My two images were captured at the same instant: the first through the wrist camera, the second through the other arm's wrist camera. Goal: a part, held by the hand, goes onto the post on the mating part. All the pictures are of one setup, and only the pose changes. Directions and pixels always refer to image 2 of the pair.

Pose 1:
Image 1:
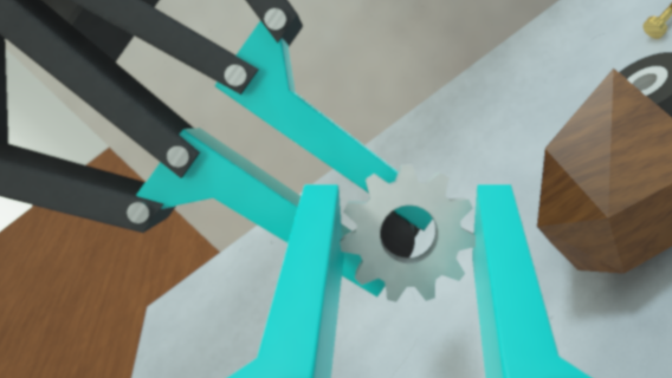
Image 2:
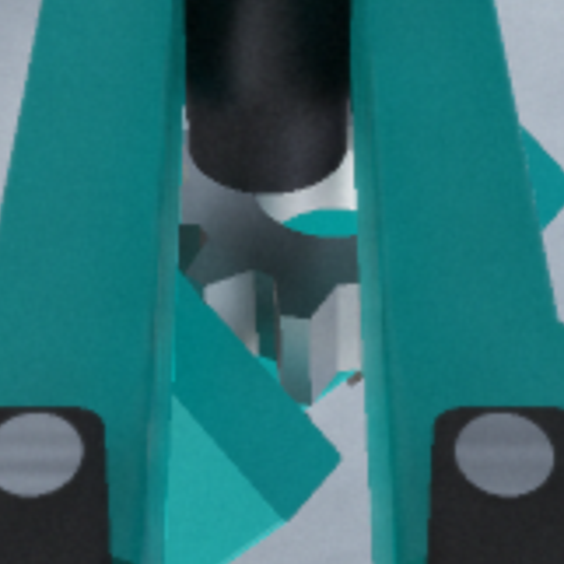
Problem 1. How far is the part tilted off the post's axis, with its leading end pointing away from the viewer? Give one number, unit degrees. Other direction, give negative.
-2

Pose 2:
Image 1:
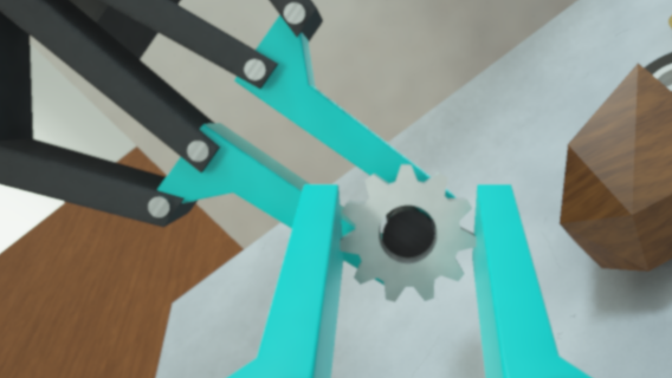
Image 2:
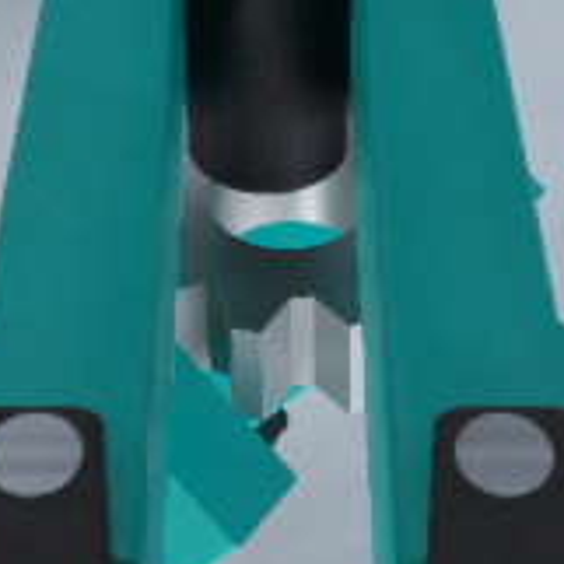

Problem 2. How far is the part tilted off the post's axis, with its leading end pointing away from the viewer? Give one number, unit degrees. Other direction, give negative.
-2

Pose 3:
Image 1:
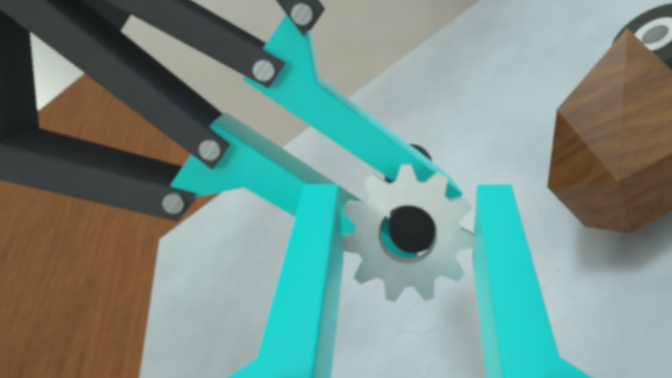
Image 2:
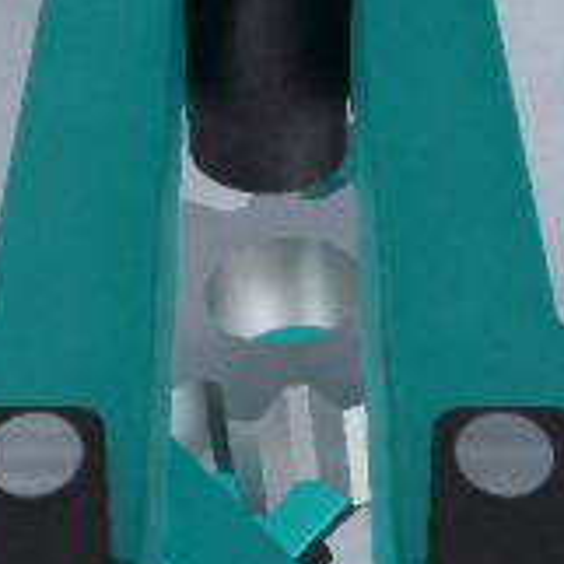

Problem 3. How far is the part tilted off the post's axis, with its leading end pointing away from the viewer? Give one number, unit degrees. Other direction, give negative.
4
